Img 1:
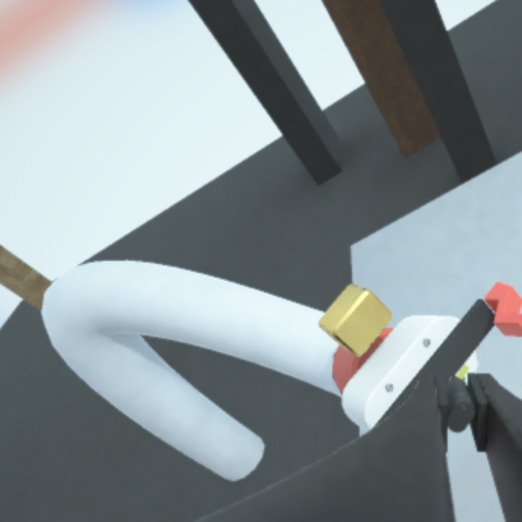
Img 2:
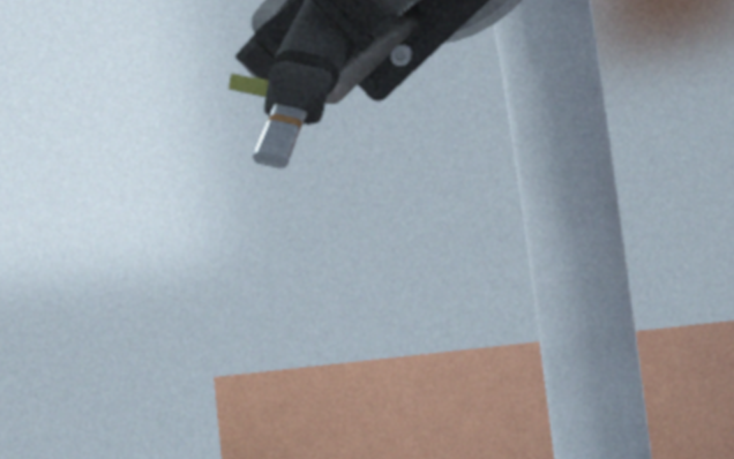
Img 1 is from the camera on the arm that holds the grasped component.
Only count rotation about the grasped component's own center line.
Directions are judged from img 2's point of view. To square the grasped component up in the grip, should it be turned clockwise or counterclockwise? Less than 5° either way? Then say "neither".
clockwise

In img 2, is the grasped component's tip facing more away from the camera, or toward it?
toward

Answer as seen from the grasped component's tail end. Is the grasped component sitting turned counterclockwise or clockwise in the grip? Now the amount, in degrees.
clockwise, 32°
